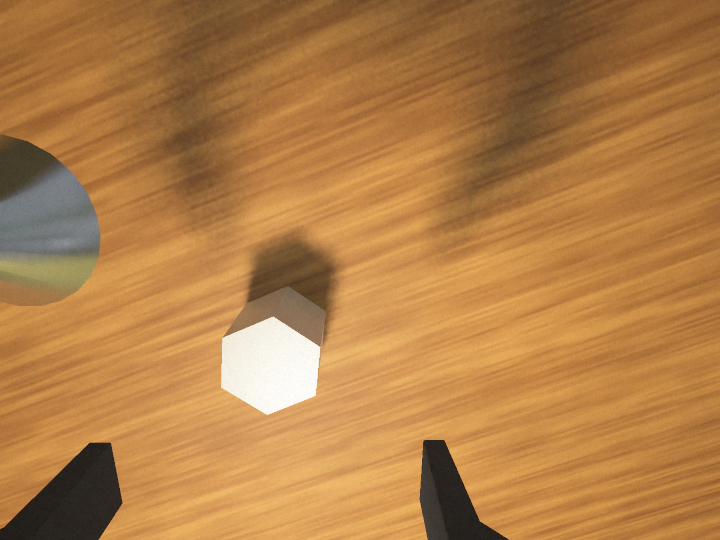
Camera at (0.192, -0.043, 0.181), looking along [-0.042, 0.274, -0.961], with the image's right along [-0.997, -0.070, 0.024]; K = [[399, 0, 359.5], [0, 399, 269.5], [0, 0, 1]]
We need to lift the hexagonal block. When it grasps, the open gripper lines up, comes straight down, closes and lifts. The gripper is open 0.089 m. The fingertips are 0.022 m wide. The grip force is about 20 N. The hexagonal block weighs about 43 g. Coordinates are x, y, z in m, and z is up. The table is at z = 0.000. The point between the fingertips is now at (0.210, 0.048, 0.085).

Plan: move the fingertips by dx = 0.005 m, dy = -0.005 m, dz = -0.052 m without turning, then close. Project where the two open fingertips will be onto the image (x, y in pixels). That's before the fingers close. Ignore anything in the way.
(175, 366) and (390, 366)

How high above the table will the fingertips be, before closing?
0.032 m

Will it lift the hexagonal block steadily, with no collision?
Yes

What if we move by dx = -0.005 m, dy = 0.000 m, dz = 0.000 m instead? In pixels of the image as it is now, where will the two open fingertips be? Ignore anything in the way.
(134, 474) and (437, 471)

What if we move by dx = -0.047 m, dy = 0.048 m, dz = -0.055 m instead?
(299, 471) and (490, 469)

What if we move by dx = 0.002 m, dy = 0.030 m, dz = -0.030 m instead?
(163, 477) and (393, 475)

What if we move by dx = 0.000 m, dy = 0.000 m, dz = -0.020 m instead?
(150, 427) and (411, 426)

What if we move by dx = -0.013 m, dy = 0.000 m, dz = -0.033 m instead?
(203, 407) and (441, 406)

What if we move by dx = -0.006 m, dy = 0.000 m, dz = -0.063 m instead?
(209, 366) and (410, 365)

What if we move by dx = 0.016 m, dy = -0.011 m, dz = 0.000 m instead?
(54, 440) and (369, 437)

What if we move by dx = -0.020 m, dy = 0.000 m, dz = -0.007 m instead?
(195, 460) and (481, 457)
